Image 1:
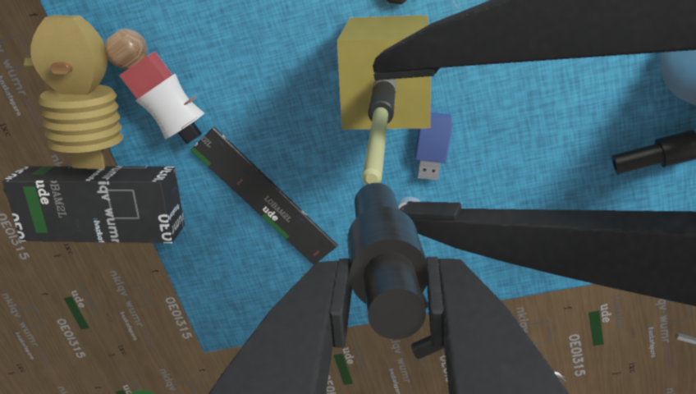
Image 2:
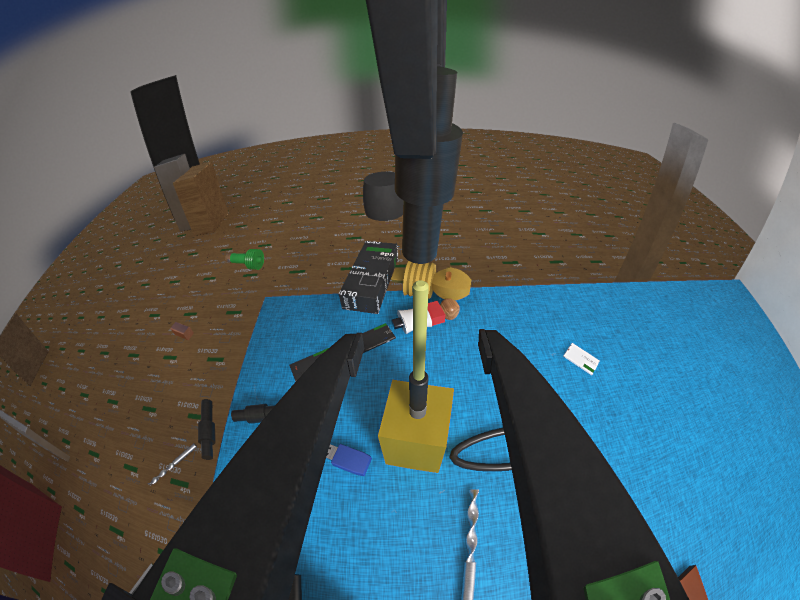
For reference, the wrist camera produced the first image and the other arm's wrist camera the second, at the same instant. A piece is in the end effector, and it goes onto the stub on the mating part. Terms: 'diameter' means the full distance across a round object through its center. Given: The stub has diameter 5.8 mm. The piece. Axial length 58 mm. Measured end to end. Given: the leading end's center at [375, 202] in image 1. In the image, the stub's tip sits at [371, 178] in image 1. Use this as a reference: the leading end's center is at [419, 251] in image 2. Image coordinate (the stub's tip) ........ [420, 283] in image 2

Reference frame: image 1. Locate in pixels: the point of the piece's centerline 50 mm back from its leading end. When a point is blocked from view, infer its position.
[392, 292]
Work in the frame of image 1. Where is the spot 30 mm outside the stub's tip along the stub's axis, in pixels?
[364, 225]
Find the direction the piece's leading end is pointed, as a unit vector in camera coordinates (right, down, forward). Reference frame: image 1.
[-0.03, -0.35, 0.94]
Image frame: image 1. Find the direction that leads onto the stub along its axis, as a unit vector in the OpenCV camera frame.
[0.09, -0.42, 0.90]
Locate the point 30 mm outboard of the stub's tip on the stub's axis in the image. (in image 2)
[421, 210]
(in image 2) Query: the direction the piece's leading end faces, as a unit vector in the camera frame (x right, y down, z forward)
[-0.02, 0.61, 0.79]
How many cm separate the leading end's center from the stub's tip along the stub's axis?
1.56 cm
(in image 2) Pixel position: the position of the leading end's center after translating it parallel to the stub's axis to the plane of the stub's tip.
[419, 286]
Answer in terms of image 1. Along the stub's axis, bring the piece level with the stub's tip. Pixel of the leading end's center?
[377, 179]
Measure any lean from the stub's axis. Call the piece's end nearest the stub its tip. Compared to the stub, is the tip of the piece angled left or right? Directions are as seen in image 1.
Left.
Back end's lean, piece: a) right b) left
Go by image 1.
a
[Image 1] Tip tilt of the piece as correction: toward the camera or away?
As correction, the tip should be tilted 5° toward the camera.
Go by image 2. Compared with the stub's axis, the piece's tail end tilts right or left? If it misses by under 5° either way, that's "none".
none
